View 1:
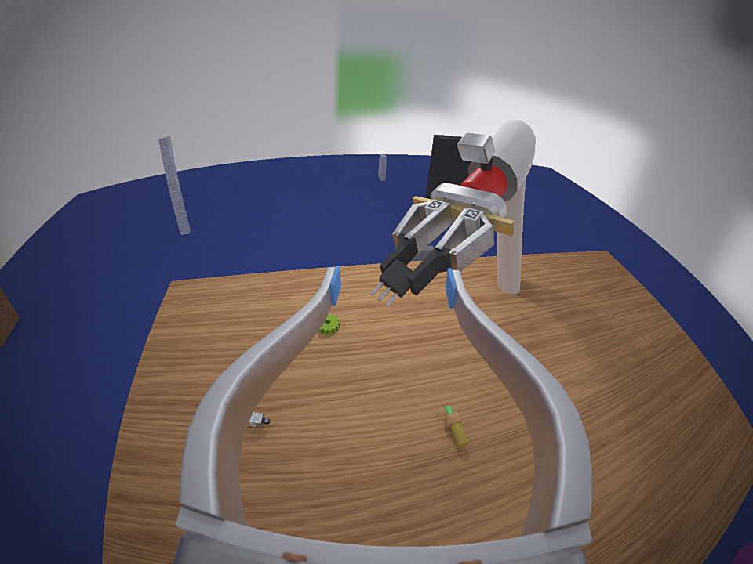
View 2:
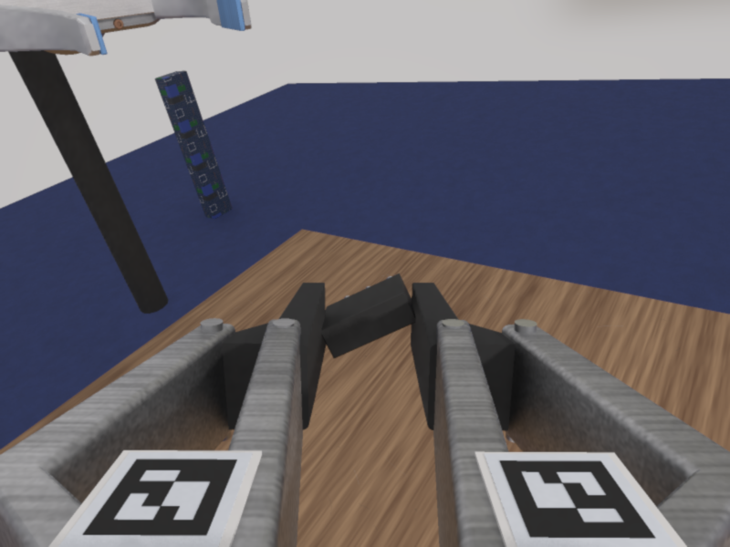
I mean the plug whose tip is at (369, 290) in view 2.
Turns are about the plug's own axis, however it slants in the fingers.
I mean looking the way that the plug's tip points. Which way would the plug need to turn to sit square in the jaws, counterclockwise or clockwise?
clockwise
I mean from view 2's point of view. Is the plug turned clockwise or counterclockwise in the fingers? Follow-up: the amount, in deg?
counterclockwise, 26°
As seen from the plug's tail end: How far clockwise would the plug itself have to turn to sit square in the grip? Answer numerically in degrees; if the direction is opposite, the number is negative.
26
